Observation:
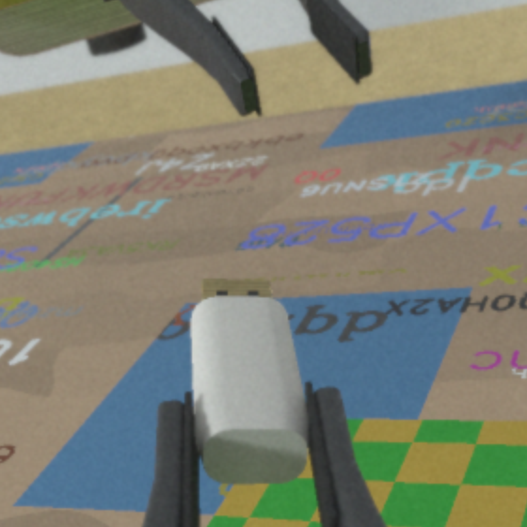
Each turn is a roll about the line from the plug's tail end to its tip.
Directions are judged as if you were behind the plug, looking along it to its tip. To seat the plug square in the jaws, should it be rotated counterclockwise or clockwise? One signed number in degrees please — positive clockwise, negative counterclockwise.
-7
